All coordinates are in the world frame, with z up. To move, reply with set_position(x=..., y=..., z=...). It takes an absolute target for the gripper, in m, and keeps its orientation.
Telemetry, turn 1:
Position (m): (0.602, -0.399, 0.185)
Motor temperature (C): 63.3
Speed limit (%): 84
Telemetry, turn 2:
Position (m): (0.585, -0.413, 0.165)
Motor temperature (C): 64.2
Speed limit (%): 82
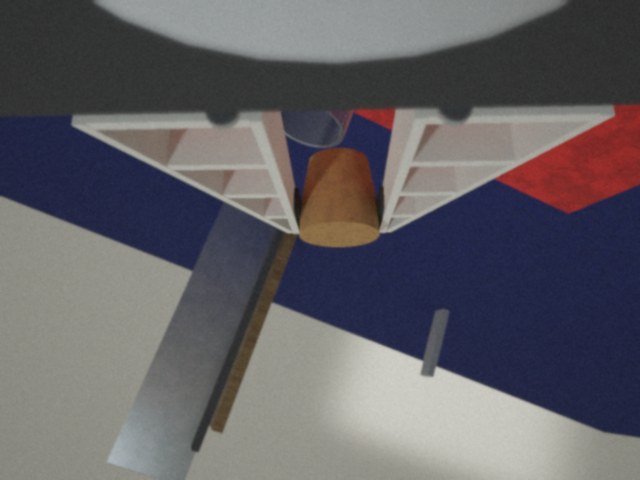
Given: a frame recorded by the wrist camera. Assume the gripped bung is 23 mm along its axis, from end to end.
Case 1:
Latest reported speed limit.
82%

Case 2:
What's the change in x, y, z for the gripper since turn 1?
(-0.017, -0.014, -0.020)
